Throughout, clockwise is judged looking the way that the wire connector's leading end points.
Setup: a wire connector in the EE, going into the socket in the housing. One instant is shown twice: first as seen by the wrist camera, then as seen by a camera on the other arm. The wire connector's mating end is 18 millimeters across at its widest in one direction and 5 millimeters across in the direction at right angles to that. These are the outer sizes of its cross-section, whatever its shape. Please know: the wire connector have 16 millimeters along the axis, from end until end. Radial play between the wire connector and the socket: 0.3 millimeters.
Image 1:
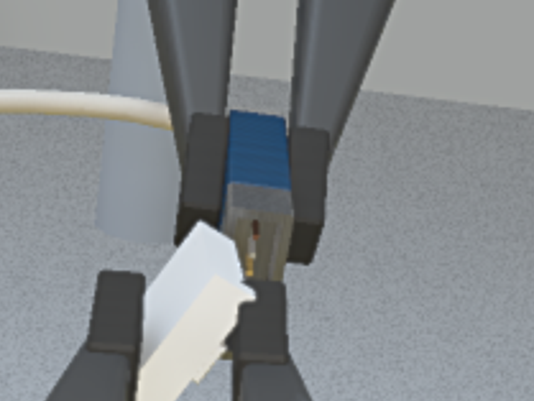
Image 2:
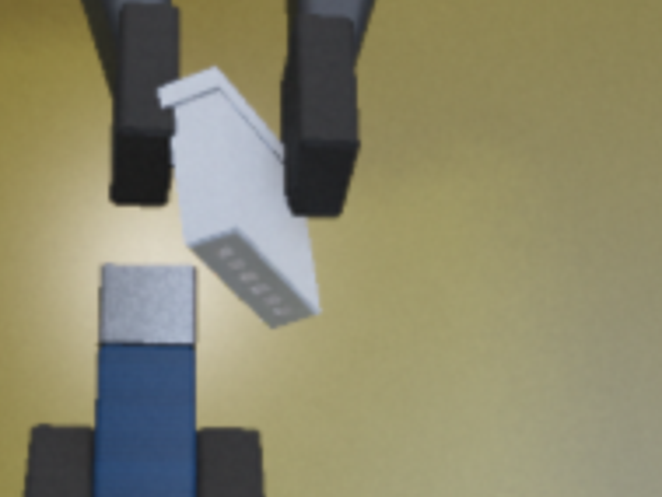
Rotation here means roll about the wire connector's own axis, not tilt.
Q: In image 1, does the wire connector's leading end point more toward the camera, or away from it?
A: away
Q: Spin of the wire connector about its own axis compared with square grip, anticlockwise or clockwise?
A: clockwise
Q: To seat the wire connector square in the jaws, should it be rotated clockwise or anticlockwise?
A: anticlockwise
